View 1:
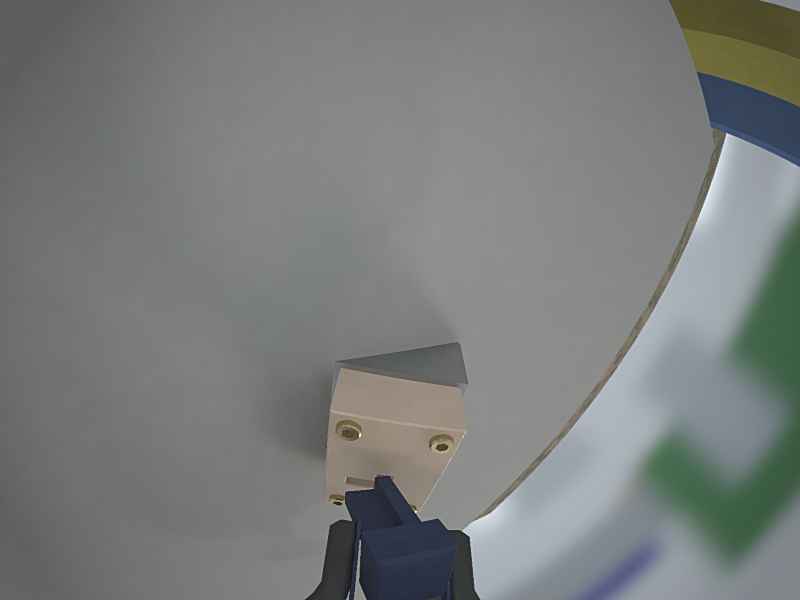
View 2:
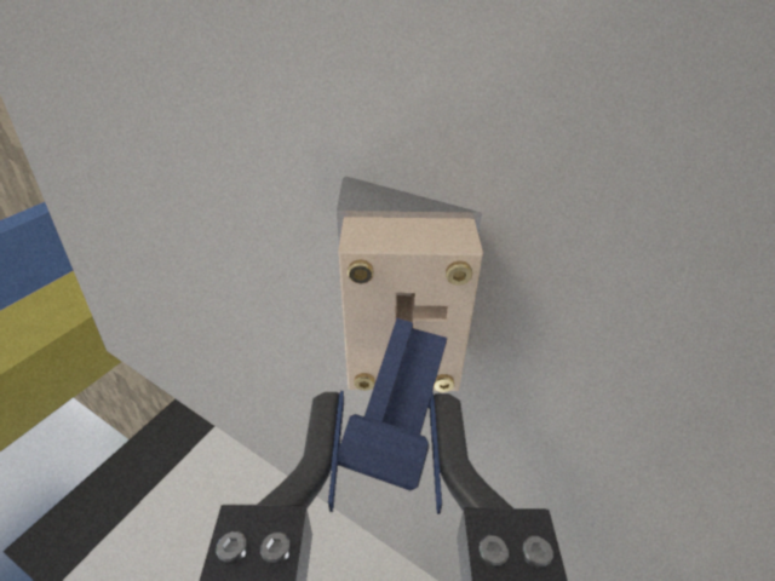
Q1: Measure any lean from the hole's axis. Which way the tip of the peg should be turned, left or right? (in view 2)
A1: It should be turned to the left.

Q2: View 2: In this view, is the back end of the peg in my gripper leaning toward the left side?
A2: Yes

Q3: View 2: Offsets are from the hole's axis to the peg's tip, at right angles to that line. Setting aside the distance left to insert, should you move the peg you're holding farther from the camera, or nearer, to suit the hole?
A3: Nearer

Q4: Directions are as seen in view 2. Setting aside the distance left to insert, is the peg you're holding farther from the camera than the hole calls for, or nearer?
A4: Farther

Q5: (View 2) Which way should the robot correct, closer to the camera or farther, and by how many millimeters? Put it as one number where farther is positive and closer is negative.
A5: -2.2 mm

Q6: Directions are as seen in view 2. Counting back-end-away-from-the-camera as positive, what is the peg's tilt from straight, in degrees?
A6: 28 degrees

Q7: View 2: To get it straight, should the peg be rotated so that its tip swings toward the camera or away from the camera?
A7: Away from the camera

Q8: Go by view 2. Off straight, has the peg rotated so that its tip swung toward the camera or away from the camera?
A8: Toward the camera
